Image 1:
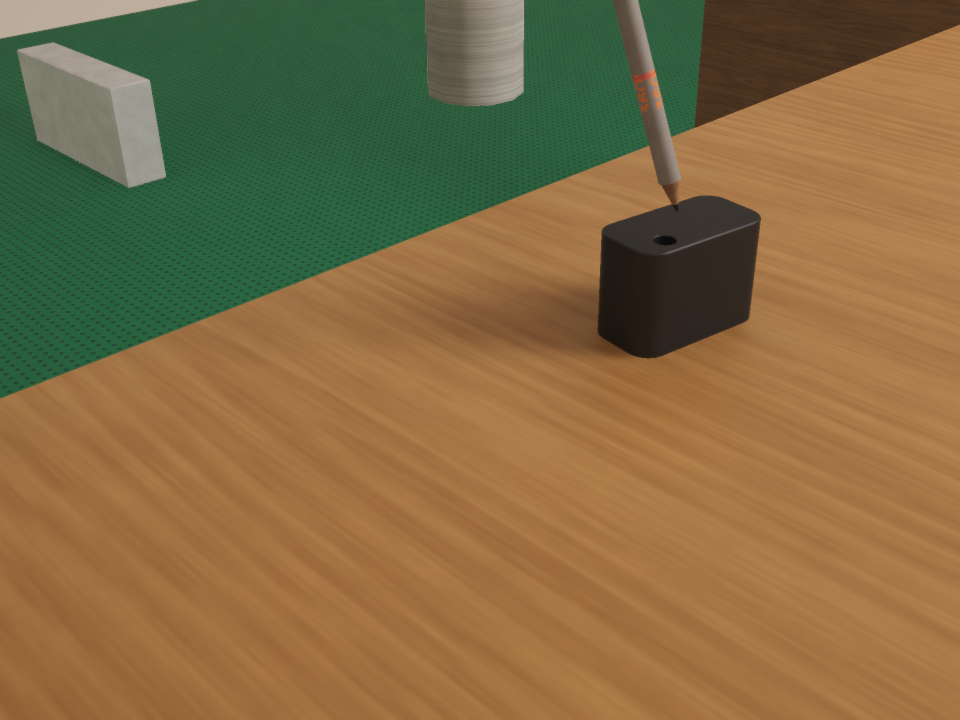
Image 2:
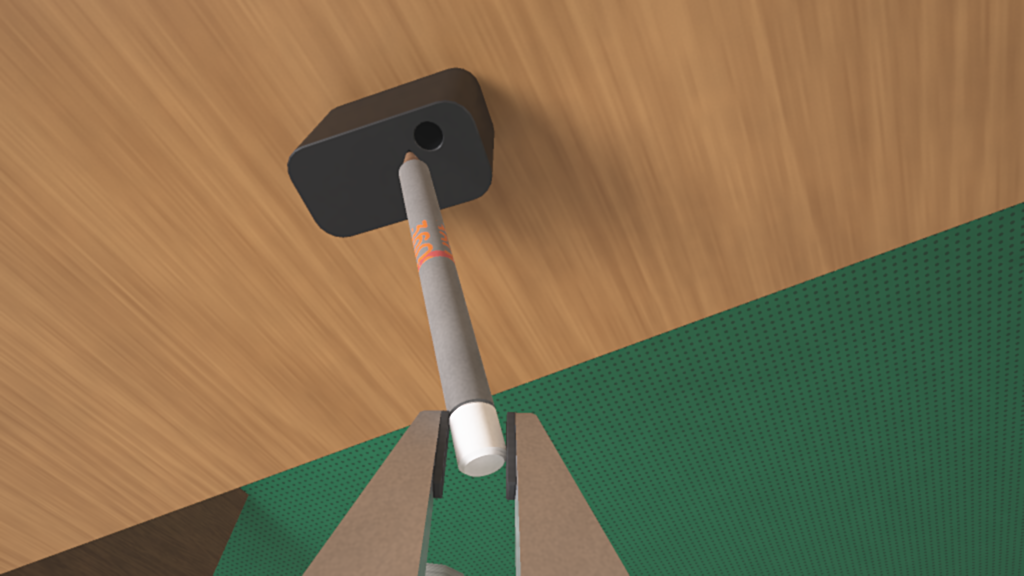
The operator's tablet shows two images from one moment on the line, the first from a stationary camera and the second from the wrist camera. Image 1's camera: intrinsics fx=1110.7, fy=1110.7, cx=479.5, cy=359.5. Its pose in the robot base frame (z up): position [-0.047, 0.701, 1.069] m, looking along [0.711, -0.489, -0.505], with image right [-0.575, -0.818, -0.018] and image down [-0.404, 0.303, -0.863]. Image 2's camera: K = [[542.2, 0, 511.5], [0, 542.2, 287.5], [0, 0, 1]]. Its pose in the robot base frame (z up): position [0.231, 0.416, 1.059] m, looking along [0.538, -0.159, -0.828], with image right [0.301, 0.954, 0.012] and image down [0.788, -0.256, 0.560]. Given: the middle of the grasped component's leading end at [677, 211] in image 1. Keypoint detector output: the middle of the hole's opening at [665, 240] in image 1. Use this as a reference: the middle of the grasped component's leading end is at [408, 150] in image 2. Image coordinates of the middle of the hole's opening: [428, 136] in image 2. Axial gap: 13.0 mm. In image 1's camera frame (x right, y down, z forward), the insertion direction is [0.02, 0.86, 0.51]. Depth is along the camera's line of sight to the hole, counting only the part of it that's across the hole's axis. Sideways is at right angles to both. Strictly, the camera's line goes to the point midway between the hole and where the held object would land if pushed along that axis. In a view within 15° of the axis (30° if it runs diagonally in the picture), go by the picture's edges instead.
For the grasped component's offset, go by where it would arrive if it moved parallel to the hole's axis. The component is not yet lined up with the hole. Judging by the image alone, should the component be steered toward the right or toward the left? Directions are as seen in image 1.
Toward the left
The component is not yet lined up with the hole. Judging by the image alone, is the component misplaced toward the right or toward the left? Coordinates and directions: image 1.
Toward the right
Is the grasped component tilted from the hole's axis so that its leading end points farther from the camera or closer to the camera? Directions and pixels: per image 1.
closer
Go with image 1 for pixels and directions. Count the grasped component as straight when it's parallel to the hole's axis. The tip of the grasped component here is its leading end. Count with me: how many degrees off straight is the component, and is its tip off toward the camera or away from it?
2 degrees, toward the camera.
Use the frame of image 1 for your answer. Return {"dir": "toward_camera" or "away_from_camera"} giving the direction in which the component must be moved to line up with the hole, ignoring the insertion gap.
{"dir": "toward_camera"}
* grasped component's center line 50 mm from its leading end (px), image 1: [651, 104]
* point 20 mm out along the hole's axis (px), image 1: [667, 198]
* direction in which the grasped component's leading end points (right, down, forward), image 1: [0.30, 0.87, 0.40]
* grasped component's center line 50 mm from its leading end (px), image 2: [429, 237]
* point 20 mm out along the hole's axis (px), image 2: [421, 155]
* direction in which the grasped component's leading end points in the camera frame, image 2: [-0.25, -0.68, 0.69]
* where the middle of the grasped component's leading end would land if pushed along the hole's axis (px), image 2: [413, 138]
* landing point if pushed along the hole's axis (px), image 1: [675, 237]
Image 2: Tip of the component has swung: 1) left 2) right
1
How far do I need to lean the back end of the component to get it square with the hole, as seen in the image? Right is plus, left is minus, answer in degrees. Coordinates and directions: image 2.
-17°
